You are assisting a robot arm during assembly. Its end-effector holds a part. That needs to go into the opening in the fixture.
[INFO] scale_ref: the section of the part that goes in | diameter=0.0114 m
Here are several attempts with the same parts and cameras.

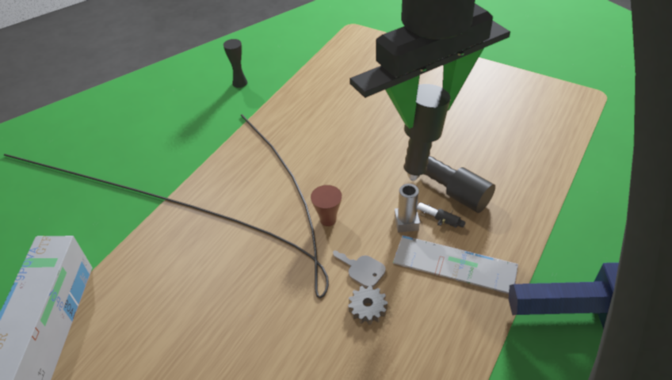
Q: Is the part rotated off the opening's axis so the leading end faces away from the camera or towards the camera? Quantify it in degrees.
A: 4° towards

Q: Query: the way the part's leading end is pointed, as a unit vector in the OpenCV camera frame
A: [-0.06, 0.73, 0.68]

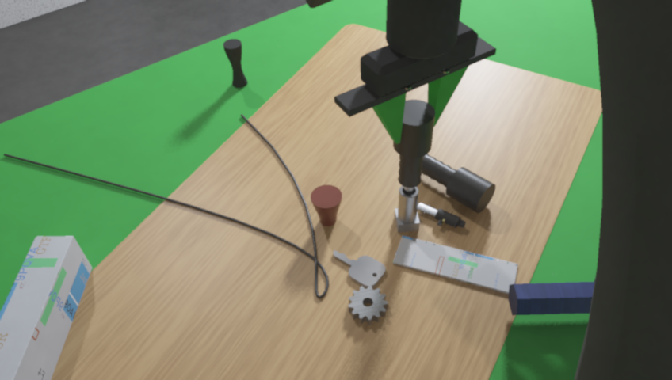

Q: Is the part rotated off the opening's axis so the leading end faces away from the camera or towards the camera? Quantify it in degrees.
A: 0°

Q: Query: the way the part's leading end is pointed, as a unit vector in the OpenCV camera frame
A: [0.04, 0.68, 0.73]
